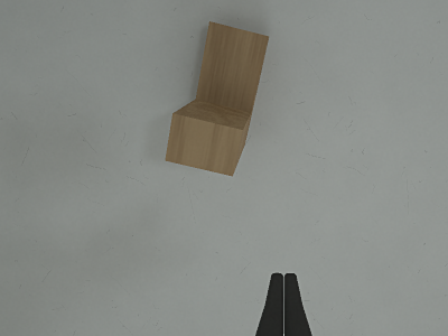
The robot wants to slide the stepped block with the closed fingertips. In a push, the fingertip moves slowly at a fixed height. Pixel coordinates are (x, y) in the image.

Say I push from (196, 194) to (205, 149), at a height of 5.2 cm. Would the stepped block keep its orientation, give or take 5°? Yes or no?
Yes
